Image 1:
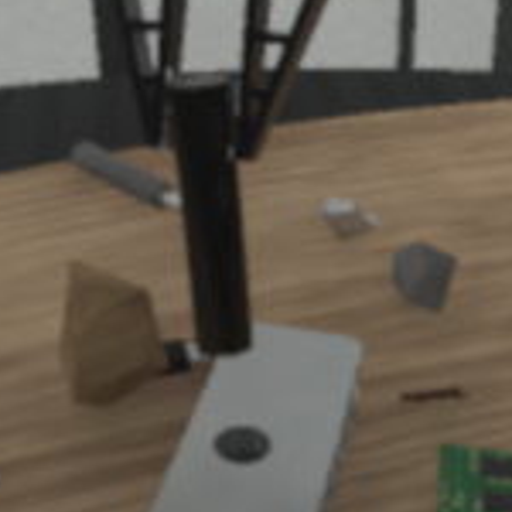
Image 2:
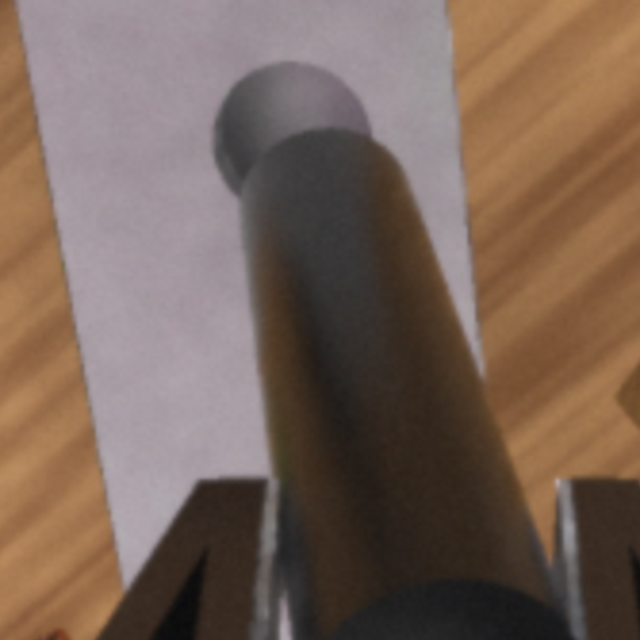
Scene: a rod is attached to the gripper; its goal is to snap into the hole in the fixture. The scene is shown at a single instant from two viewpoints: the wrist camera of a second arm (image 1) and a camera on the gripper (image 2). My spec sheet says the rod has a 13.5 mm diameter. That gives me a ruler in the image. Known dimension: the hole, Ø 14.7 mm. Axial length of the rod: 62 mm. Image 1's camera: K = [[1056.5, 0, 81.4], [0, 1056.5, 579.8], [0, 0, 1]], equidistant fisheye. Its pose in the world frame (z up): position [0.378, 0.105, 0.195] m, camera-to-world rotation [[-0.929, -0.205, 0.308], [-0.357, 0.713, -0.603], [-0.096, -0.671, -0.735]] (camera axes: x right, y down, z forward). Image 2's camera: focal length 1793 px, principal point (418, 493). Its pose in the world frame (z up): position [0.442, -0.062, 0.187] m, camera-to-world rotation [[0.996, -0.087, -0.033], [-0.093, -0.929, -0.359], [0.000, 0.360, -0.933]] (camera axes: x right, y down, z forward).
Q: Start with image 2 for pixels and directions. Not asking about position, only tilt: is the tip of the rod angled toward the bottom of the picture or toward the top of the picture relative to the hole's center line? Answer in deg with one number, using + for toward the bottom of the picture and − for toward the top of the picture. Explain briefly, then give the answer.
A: Tip at (327, 212)
50 mm back along its center line: (411, 559)
If it were straight, that would be at (279, 426)
The difference has a component of 140.4 px toward the bottom of the picture
At about 18.18 px/mm, that's 140.4 / 18.18 = 7.7 mm
Its back end leans asin(7.7 / 50) = 9° that way, so its tip points toward the top of the picture
So: -9
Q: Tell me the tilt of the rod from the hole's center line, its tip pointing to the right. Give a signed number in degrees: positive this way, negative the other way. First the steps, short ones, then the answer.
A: Tip at (327, 212)
50 mm back along its center line: (411, 559)
If it were straight, that would be at (279, 426)
The difference has a component of 128.6 px to the right
At about 19.49 px/mm, that's 128.6 / 19.49 = 6.6 mm
Its back end leans asin(6.6 / 50) = 8° that way, so its tip points to the left
So: -8
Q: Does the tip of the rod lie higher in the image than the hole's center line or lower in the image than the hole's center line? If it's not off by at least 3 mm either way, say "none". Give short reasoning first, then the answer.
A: Tip at (327, 212), hole at (292, 143)
Gap along the axis ≈ 29.1 mm
Pushed straight in, it lands at (342, 144)
Its miss has a component of 1.4 px toward the bottom of the picture
Scale that way ≈ 10.98 px/mm
Offset = 1.4 / 10.98 = 0.1 mm
So: none
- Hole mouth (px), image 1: (242, 444)
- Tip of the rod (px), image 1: (224, 345)
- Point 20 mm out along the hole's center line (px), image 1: (242, 380)
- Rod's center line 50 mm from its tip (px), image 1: (203, 136)
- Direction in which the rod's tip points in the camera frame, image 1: [0.14, 0.80, 0.58]
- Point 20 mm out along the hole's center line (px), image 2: (276, 187)
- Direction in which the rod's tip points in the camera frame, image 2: [-0.13, -0.50, 0.86]
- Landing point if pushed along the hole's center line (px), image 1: (225, 440)
